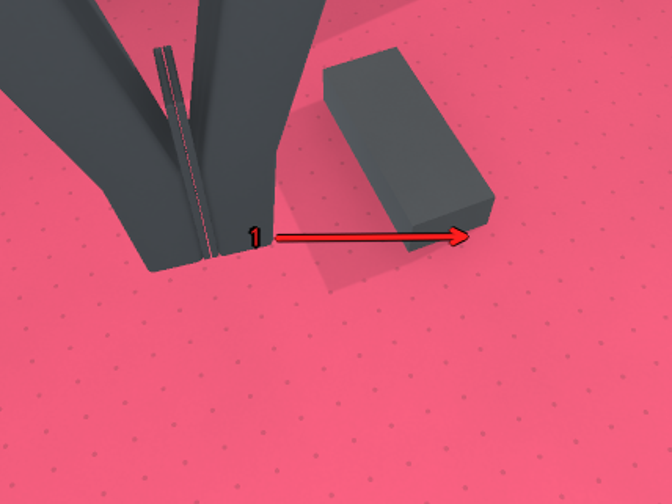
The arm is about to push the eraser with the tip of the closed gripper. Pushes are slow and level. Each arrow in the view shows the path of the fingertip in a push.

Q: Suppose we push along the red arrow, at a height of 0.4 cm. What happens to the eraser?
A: It slides, and turns counterclockwise by about 35° (seen from above).
